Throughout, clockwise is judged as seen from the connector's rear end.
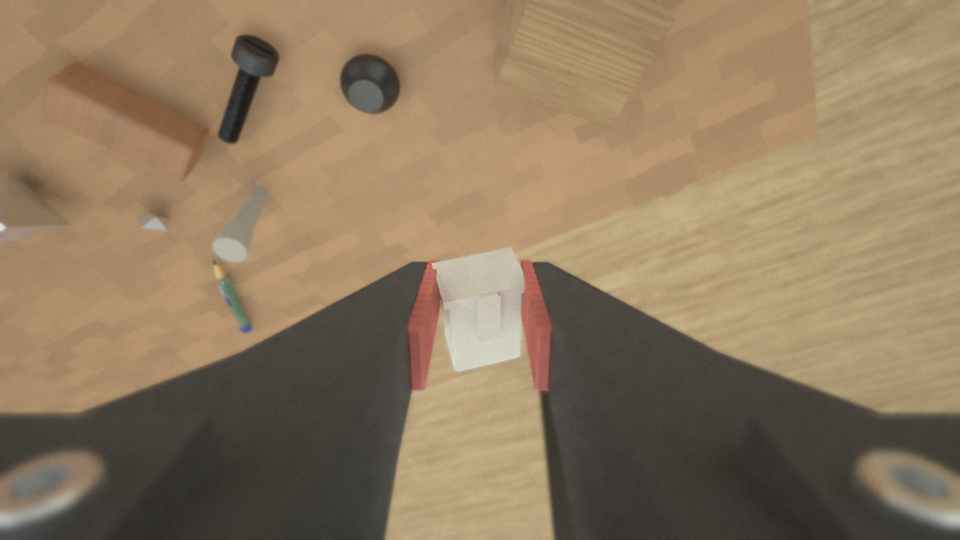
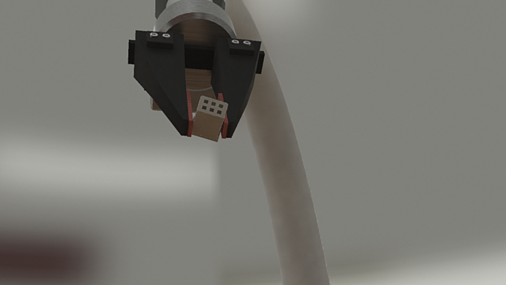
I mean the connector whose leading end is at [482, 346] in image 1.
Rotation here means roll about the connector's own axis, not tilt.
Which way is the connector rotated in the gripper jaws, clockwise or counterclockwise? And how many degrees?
15.0° counterclockwise

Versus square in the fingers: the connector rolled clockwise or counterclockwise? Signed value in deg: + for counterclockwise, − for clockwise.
15.0

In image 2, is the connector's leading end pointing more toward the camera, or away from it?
toward
